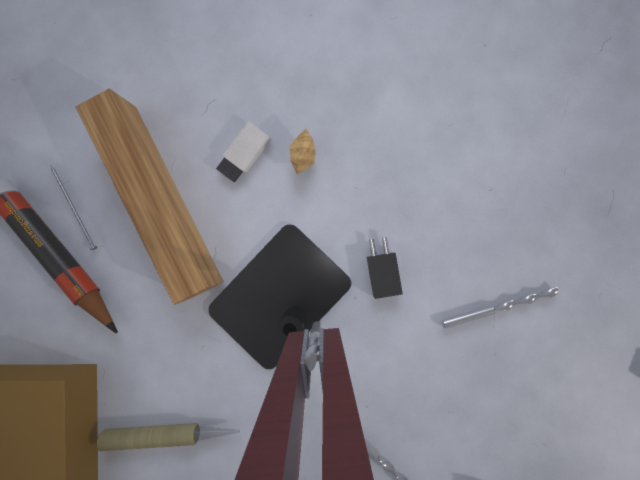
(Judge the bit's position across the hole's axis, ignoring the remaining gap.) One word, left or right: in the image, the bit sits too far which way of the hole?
right
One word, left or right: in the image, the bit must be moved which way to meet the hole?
left
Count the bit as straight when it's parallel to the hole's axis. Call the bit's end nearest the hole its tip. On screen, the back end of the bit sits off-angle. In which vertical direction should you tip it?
Down
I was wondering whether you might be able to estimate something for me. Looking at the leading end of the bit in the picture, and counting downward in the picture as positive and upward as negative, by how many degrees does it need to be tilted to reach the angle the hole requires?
-5.1°
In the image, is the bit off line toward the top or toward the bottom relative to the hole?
Toward the top
